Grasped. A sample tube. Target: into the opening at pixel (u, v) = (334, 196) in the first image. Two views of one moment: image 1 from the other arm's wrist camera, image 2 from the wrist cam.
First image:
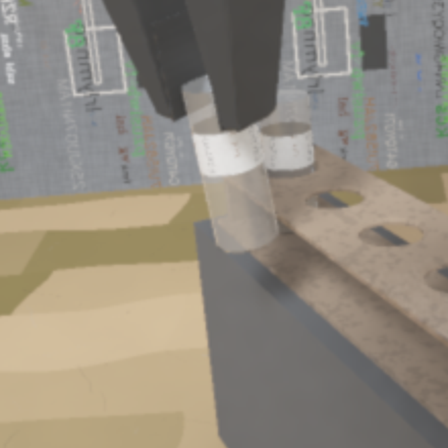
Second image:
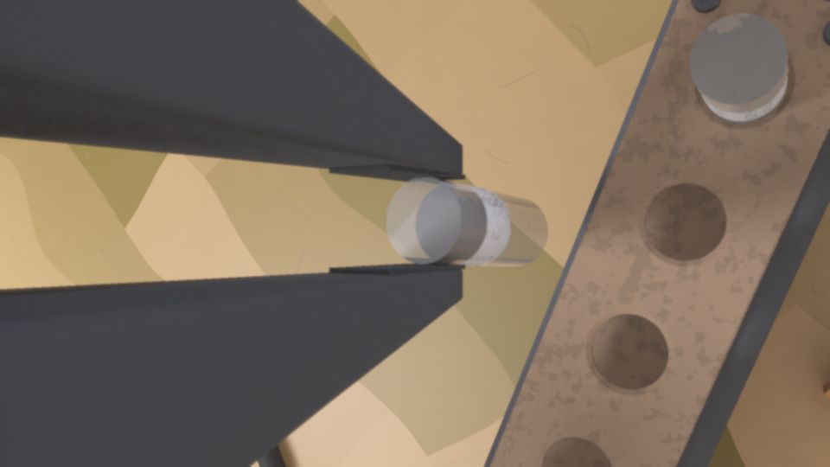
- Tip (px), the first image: (248, 239)
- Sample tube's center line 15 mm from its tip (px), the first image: (237, 188)
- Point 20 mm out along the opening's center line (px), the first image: (330, 132)
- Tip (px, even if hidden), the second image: (516, 231)
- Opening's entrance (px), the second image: (684, 221)
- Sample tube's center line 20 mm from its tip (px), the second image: (479, 227)
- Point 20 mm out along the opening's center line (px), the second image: (672, 220)
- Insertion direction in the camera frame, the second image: [0.43, 0.00, 0.90]
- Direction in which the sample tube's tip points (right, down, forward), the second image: [0.52, 0.04, 0.85]
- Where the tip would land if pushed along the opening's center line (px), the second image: (518, 232)
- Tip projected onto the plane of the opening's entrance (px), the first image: (248, 243)
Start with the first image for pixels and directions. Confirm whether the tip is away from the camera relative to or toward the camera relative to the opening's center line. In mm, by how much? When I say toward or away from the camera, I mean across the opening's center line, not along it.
29.2 mm toward
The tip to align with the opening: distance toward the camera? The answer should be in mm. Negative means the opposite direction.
-29.2
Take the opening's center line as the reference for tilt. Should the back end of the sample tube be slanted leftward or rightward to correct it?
It should be slanted rightward.
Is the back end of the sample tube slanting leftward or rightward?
It slants leftward.
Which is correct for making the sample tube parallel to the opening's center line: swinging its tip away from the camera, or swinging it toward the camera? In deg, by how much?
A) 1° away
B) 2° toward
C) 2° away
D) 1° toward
B
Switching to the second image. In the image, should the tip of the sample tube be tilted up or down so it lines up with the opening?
up
